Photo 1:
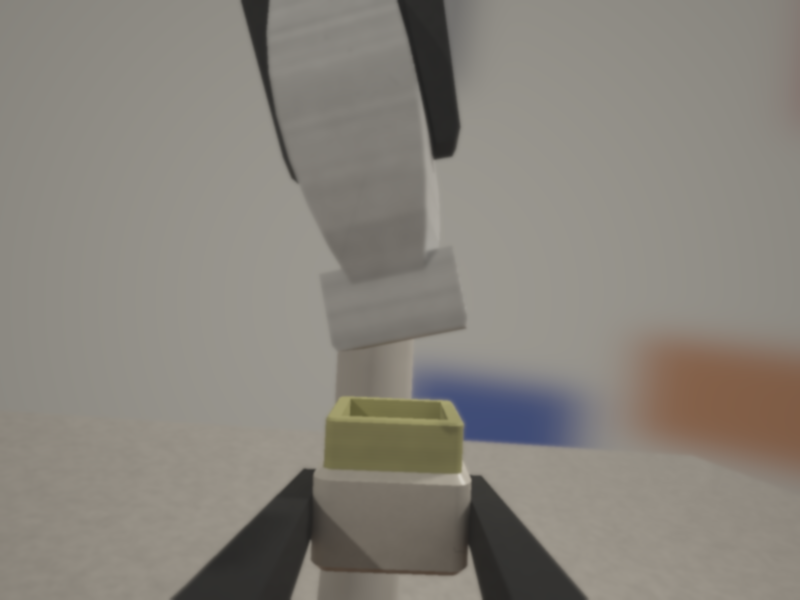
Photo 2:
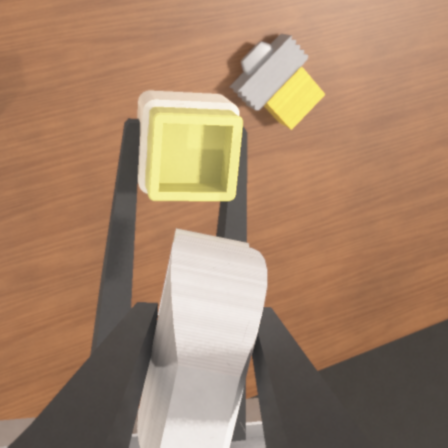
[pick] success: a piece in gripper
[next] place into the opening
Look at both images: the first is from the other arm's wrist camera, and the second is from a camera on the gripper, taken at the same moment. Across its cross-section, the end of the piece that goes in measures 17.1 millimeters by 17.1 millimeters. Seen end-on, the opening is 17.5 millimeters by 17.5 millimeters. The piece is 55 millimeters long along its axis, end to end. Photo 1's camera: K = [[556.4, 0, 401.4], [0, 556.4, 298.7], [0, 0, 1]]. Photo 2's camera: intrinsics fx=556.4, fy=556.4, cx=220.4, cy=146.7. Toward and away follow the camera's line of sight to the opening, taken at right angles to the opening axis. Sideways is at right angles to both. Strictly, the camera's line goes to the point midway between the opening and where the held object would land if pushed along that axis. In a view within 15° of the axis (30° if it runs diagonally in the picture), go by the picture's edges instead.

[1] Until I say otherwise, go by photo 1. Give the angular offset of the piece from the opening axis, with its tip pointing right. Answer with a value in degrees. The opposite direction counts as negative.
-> 13.3

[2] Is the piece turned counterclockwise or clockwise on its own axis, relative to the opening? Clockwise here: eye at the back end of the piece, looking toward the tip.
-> clockwise

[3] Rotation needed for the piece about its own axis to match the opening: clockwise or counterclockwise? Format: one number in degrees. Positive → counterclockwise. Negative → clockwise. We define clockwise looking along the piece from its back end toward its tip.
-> 7.5

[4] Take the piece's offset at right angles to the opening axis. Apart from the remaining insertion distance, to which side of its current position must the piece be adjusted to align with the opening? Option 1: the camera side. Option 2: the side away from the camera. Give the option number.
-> 2

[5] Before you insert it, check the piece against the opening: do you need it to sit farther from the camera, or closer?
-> Farther

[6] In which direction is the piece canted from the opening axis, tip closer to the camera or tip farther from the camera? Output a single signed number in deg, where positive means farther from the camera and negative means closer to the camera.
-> -4.6

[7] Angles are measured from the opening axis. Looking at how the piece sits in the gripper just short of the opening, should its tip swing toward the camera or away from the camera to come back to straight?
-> Its tip should swing 4.6° away from the camera.

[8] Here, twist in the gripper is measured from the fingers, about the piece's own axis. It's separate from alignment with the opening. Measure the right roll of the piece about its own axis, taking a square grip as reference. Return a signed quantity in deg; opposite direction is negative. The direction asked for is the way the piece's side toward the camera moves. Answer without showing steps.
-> -9.4

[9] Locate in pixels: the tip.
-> [408, 338]

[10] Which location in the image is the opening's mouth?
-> [395, 408]

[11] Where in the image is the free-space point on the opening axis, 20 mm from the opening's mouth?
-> [399, 296]

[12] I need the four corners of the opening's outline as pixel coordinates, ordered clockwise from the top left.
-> [350, 398], [440, 401], [448, 420], [341, 415]

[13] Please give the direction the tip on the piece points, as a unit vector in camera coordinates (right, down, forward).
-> [0.19, 0.98, -0.09]

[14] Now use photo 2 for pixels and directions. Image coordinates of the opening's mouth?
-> [195, 158]

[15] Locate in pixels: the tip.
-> [204, 268]

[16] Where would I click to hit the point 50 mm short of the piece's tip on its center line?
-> [198, 401]

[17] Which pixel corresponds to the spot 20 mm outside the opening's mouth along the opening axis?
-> [213, 185]

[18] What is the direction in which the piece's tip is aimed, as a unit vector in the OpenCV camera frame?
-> [-0.01, -0.18, 0.98]

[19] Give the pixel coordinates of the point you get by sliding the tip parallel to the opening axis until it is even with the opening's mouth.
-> [194, 243]

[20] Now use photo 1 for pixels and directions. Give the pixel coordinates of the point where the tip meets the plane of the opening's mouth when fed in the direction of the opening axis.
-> [404, 438]
